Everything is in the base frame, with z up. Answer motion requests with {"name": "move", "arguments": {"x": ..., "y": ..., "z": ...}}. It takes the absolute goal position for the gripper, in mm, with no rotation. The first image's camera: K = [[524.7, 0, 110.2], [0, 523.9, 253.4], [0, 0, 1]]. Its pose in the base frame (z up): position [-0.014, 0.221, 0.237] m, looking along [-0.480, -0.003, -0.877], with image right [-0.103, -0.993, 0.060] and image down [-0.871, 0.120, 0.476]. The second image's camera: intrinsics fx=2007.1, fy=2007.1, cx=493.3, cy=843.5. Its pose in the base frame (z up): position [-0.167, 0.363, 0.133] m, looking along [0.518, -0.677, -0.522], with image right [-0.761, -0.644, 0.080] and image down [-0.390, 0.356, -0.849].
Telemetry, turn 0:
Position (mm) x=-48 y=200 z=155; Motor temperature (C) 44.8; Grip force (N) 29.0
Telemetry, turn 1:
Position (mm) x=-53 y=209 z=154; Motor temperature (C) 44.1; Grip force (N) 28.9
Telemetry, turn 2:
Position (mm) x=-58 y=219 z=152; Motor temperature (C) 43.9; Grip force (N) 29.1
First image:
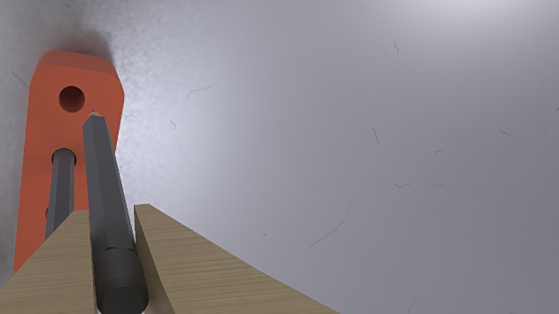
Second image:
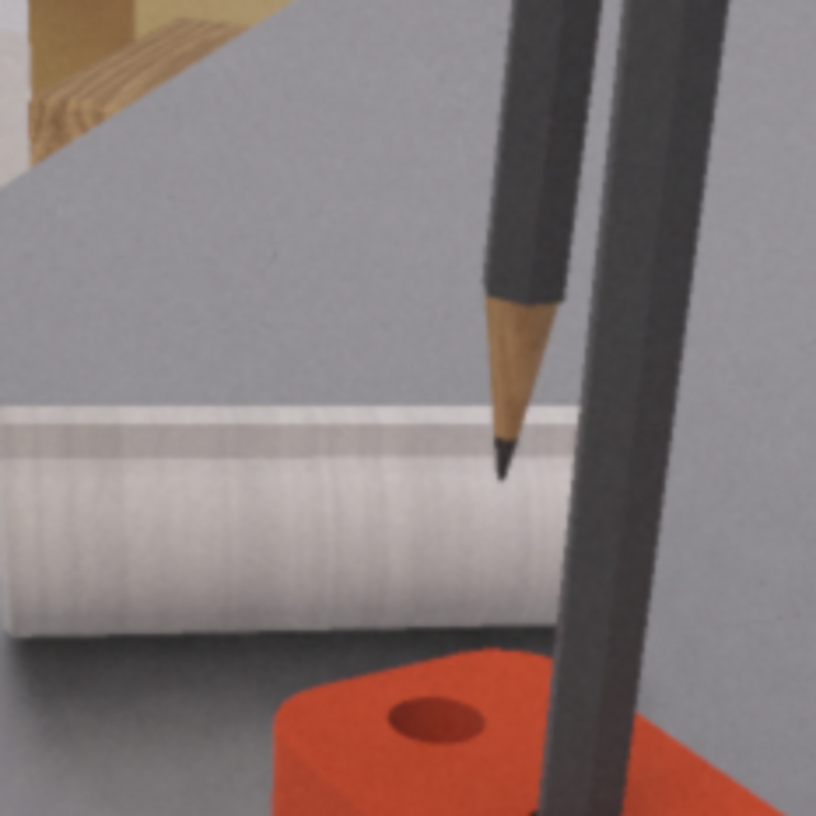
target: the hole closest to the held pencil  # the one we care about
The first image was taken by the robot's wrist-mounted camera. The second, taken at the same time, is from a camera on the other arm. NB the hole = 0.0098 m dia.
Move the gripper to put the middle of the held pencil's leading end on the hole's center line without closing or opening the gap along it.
{"name": "move", "arguments": {"x": -58, "y": 226, "z": 152}}
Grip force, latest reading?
29.1 N
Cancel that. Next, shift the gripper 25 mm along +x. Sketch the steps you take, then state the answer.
Now at x=-58 y=219 z=152
Move by x=25 y=0 z=0
x: -58 + 25 = -33
y: 219 + 0 = 219
z: 152 + 0 = 152
Answer: {"name": "move", "arguments": {"x": -33, "y": 219, "z": 152}}
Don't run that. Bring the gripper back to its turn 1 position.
{"name": "move", "arguments": {"x": -53, "y": 209, "z": 154}}
